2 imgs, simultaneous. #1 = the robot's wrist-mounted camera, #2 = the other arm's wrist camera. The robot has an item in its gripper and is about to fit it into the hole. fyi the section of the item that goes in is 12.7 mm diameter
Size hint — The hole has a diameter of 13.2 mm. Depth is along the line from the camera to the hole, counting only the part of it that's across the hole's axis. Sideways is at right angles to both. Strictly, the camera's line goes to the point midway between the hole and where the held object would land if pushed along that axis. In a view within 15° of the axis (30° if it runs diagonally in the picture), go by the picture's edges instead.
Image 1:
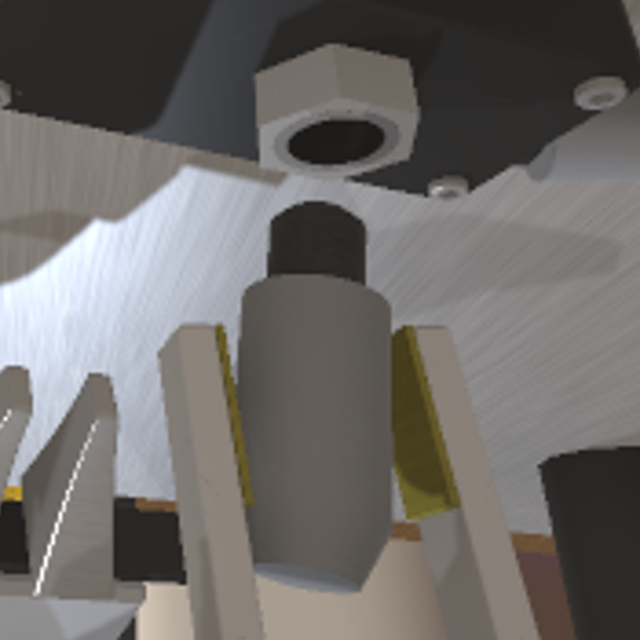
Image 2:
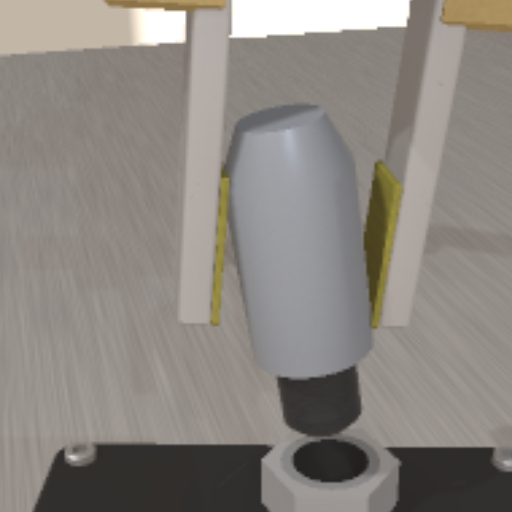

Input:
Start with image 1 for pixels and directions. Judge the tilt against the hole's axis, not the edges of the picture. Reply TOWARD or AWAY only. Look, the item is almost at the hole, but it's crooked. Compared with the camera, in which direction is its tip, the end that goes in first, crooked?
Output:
AWAY

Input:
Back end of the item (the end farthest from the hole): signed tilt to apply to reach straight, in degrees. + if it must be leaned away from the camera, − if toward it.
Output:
4°

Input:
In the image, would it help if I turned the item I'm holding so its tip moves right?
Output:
No

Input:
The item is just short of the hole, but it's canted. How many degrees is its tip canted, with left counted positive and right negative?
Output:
-7°

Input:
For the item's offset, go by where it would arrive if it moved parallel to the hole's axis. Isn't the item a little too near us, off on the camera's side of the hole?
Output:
No

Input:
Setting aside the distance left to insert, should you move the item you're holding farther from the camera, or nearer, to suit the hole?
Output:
Nearer
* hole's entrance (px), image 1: (335, 142)
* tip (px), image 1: (317, 217)
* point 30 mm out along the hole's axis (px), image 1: (362, 339)
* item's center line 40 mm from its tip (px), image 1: (307, 498)
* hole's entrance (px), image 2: (330, 460)
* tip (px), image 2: (323, 421)
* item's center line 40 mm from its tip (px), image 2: (289, 184)
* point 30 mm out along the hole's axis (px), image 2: (335, 301)
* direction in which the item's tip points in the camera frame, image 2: [0.17, 0.83, 0.53]
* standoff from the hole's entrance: 10.5 mm
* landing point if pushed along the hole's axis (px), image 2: (322, 474)
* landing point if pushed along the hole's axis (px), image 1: (310, 154)
